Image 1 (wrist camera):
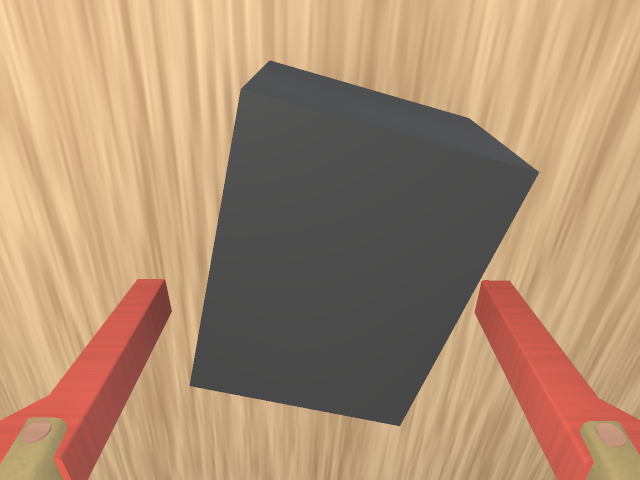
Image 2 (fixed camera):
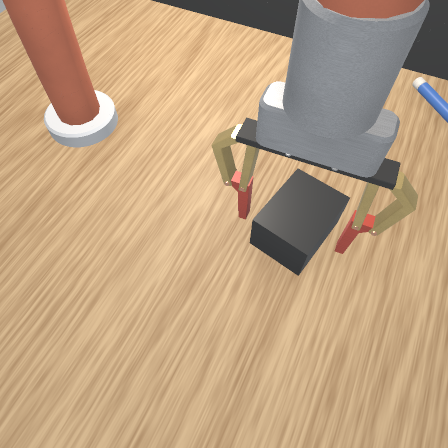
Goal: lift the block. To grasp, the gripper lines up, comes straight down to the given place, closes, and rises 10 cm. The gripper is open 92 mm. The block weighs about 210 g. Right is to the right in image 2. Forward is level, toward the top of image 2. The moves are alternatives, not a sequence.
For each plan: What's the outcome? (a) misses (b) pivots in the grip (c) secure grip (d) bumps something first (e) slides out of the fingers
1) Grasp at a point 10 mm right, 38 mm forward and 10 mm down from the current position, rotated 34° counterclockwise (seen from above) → e
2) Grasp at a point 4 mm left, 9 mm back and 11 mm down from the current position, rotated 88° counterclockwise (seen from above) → d
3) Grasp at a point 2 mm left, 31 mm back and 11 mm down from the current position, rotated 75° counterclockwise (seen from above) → d
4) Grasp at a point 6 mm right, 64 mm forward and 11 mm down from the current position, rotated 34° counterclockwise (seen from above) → e
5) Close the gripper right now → c
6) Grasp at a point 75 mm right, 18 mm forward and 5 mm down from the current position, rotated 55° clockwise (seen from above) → a
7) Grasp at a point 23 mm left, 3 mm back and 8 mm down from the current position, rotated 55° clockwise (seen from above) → e
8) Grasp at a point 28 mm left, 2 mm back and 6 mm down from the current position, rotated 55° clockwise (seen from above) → e
